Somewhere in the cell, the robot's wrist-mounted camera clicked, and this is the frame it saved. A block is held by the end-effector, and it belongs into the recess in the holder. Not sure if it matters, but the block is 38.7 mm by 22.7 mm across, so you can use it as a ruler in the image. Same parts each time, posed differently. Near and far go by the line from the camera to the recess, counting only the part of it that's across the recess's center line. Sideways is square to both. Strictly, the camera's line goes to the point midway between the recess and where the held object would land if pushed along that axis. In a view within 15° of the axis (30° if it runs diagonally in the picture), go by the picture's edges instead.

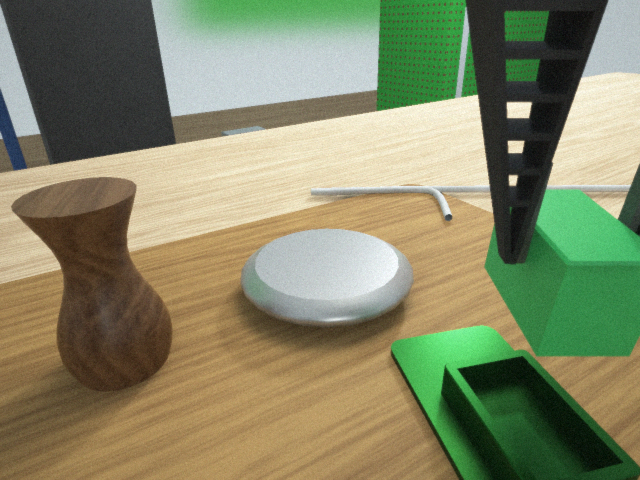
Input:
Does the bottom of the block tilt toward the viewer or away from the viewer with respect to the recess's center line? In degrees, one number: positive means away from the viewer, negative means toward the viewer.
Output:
2

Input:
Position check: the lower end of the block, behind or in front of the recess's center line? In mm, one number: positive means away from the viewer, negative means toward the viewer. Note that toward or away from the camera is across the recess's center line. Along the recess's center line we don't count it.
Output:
13
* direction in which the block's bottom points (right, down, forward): [0.00, 0.86, 0.51]

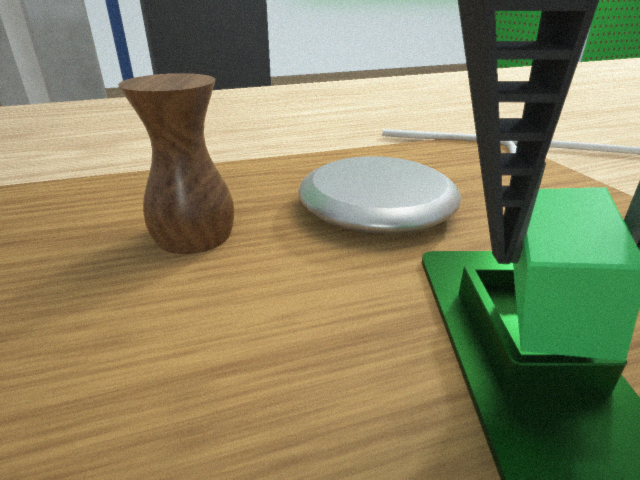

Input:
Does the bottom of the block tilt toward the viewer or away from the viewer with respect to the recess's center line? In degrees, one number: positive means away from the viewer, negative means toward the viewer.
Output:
6

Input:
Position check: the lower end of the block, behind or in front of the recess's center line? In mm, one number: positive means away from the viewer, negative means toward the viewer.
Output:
-4
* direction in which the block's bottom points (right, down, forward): [0.17, 0.85, 0.50]

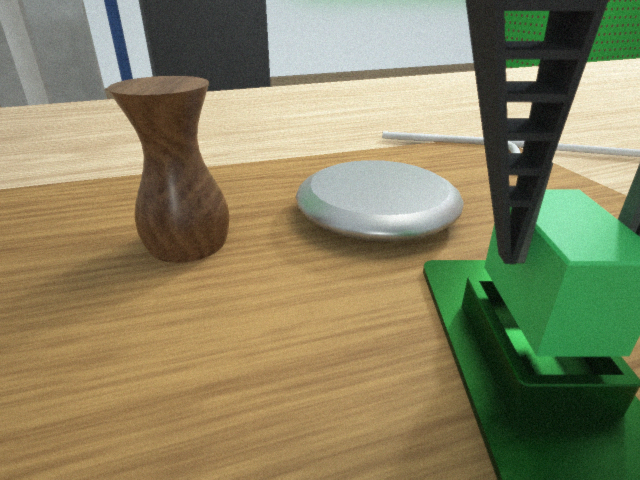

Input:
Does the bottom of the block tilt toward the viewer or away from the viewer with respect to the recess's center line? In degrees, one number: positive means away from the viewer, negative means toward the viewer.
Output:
0

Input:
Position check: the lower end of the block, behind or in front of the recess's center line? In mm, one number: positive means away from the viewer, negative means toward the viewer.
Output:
0
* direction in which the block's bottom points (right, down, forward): [0.00, 0.86, 0.51]

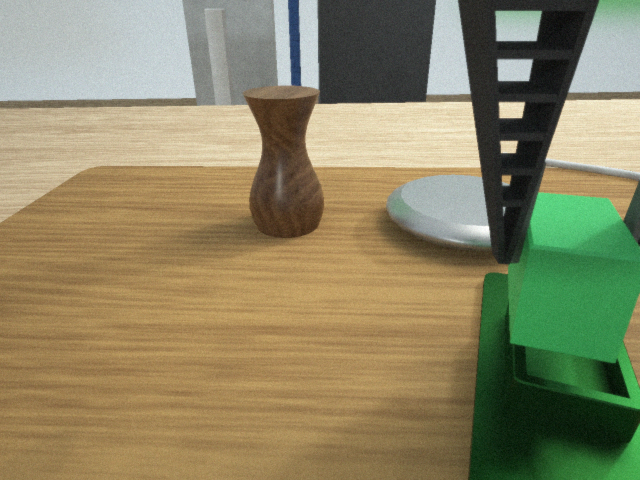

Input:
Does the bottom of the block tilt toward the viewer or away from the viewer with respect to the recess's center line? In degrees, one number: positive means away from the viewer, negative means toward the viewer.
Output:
-2

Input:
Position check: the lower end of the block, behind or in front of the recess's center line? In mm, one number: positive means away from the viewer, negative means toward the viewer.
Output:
-6
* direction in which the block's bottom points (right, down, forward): [0.02, 0.90, 0.43]

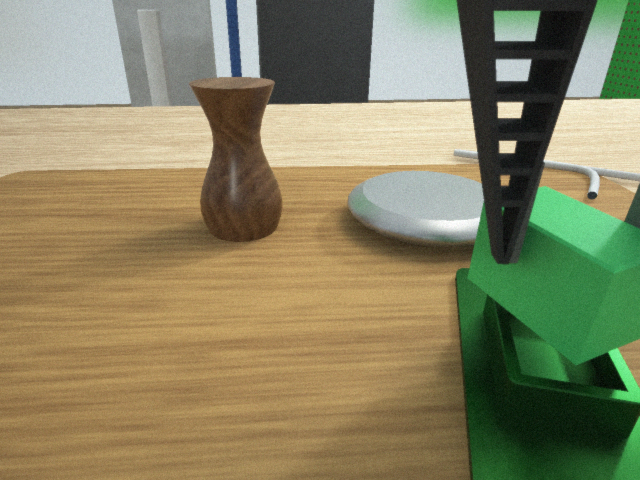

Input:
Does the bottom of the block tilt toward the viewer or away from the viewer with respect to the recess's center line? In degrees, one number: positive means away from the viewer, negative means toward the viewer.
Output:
3

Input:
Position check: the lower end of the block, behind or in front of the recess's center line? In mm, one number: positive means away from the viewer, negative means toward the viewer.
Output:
1
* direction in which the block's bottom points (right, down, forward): [0.00, 0.86, 0.51]
